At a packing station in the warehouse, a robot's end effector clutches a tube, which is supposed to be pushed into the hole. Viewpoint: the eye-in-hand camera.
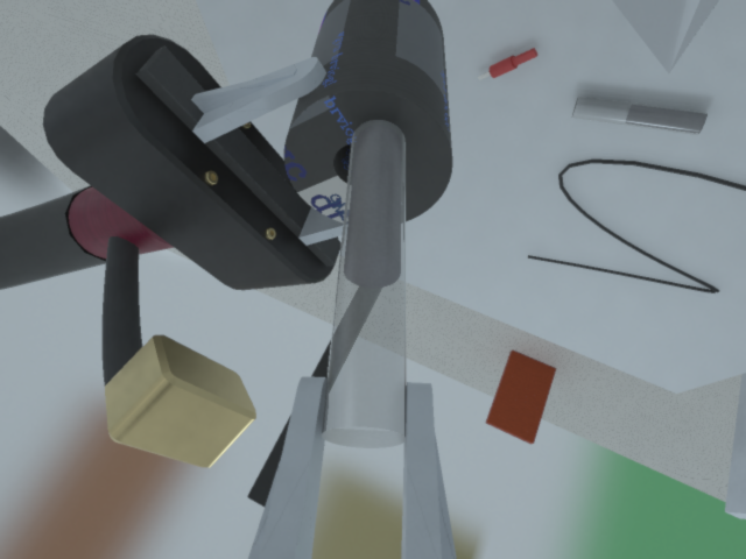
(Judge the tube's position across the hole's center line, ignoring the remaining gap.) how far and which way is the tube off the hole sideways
4.7 mm right
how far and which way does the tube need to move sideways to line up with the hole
4.7 mm left
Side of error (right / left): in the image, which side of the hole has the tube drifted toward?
Right
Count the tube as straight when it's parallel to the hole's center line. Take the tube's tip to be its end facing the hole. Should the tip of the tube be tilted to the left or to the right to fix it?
The tip should be tilted to the right.
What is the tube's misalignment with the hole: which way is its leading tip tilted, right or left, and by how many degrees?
Left, 2 degrees
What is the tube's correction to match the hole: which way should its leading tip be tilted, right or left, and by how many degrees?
Right, 2 degrees
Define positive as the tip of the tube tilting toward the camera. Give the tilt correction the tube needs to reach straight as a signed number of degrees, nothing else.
-3
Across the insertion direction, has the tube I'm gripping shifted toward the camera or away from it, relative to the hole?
It has shifted toward the camera.
